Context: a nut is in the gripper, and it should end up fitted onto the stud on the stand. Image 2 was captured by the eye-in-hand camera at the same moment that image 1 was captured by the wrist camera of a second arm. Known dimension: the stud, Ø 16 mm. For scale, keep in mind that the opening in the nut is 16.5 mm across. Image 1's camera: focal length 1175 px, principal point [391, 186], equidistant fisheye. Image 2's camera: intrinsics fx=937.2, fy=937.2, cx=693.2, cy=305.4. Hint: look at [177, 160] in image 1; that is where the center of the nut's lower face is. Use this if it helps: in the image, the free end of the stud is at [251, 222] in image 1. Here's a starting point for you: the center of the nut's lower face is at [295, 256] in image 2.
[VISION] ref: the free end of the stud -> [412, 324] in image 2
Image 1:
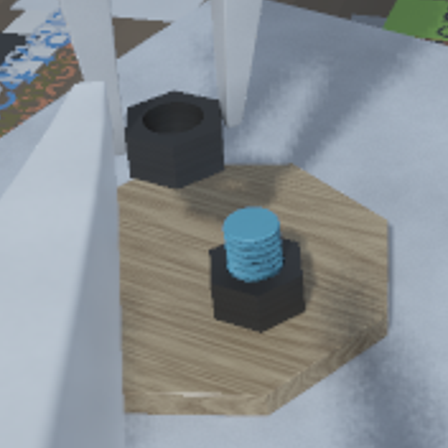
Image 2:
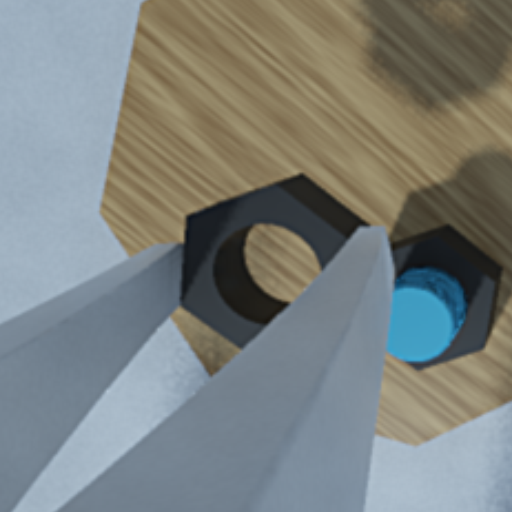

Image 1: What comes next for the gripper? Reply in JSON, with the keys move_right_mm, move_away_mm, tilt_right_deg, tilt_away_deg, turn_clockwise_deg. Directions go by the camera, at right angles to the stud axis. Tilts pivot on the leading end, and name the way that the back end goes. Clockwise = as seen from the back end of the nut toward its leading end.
{"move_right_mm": 18.0, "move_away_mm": -14.2, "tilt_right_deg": -1, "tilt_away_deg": 0, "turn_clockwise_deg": 0}

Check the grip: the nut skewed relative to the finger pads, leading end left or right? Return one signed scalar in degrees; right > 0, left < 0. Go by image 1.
-1

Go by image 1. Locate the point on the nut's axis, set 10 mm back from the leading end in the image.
[174, 129]

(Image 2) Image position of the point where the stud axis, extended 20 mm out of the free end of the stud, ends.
[387, 358]

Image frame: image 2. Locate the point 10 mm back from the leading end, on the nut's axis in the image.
[275, 270]

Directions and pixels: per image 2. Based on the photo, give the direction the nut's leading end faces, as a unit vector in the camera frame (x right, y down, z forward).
[-0.09, -0.27, 0.96]

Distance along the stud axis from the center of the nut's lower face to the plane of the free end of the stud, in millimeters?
14 mm

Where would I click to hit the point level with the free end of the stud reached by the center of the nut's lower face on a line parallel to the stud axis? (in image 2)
[319, 240]

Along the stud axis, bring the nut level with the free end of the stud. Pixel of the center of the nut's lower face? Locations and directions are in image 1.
[183, 200]
